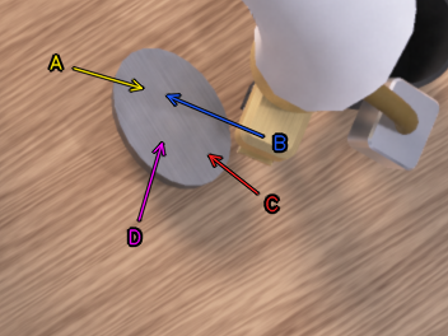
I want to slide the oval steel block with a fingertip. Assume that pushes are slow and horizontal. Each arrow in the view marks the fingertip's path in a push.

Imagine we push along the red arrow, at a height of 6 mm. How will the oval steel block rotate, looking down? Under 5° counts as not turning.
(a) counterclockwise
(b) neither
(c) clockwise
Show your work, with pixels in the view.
The push goes from (257, 193) to (209, 155).
In the view, it goes mostly left.
The center of mass is at (169, 119).
The push's line passes through the center of mass.
Pushing left, through the center of mass, slides it with almost no turn.
Answer: b
